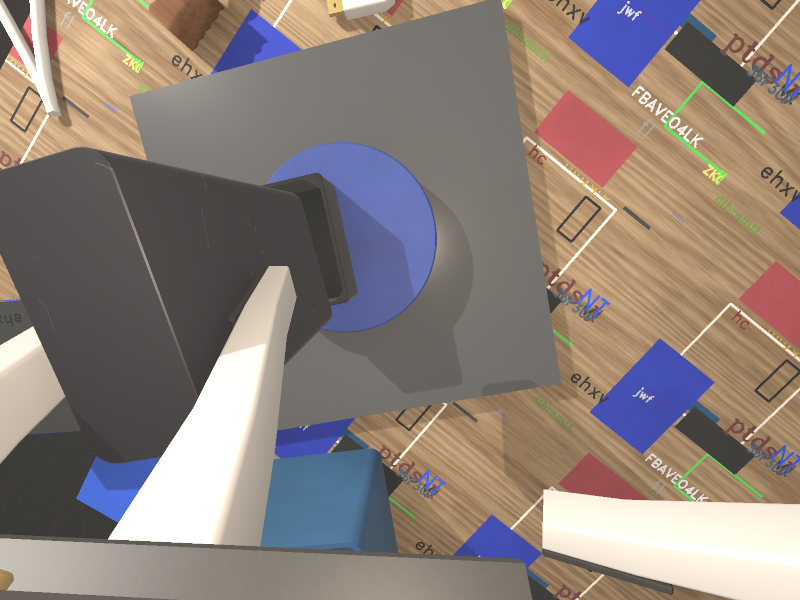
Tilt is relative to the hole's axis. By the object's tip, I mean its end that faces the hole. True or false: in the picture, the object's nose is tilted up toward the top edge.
True
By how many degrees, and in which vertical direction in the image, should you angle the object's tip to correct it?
5.2° down
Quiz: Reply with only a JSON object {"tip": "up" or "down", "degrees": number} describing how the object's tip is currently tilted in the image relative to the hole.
{"tip": "up", "degrees": 5.2}
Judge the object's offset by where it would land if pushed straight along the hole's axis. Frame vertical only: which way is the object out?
Toward the bottom
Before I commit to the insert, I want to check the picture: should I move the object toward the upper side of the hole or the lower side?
Move it toward the upper side in the picture.
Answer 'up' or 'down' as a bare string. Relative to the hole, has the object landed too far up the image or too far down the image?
down
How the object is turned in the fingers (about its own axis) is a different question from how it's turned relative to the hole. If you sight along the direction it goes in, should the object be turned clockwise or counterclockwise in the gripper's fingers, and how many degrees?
Clockwise, 13.1 degrees
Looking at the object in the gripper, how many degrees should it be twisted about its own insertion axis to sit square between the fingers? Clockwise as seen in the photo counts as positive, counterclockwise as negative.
13.1°
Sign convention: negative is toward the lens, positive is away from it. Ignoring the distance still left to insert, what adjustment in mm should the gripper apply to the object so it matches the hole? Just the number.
4.1
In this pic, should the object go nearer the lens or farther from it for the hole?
Farther
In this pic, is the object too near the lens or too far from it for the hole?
Too near
